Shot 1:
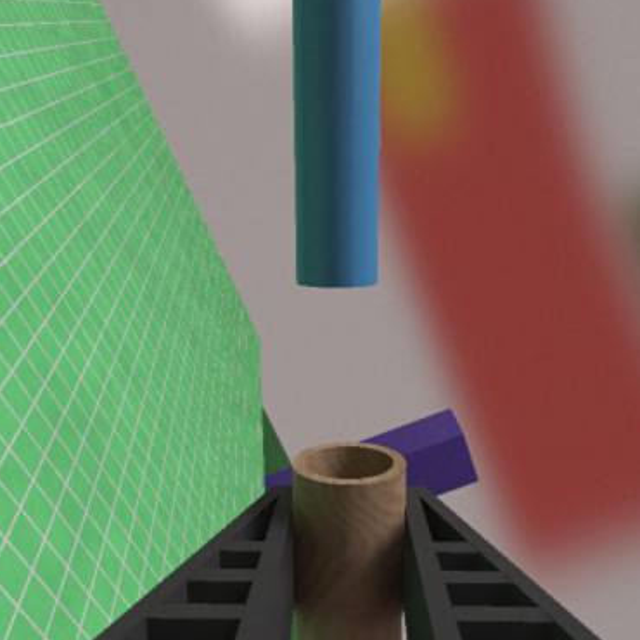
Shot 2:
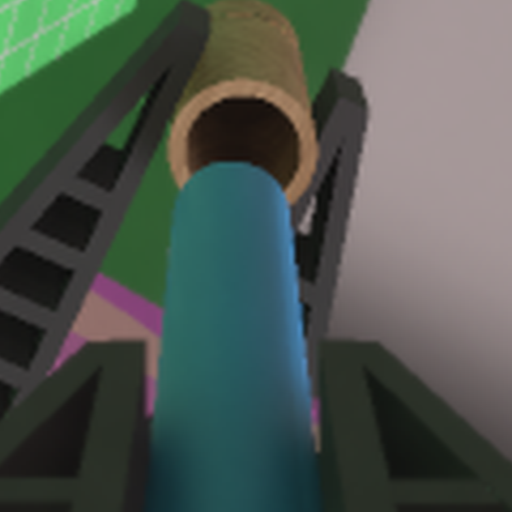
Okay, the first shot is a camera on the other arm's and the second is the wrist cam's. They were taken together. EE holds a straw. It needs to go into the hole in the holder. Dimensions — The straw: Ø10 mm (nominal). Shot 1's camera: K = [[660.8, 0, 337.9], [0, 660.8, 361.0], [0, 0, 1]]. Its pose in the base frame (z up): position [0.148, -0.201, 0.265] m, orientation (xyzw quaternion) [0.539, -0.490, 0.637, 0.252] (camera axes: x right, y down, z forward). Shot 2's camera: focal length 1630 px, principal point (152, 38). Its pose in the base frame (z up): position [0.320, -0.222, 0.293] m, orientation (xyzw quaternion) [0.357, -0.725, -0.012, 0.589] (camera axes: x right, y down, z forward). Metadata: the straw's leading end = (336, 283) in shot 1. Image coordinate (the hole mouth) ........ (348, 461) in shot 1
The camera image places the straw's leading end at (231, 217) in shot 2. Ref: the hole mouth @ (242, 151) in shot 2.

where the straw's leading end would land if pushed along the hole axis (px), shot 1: (337, 460)
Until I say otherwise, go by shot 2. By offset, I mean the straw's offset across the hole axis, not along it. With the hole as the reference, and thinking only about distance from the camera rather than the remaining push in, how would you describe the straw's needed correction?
Further from the camera
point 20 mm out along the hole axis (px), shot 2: (244, 217)
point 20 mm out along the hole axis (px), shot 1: (349, 308)
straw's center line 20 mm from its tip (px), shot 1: (336, 110)
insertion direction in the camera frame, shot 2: [0.05, -0.22, 0.97]
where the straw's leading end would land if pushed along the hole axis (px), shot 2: (230, 141)
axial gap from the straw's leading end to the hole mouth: 23.0 mm
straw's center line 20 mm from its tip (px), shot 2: (231, 306)
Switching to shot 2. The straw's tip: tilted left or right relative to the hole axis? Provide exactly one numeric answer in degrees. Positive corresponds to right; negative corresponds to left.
0
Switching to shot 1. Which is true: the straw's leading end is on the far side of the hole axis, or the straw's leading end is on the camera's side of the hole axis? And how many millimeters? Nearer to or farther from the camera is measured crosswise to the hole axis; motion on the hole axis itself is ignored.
0.5 mm to the far side
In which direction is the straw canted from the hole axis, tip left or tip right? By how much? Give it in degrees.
0°
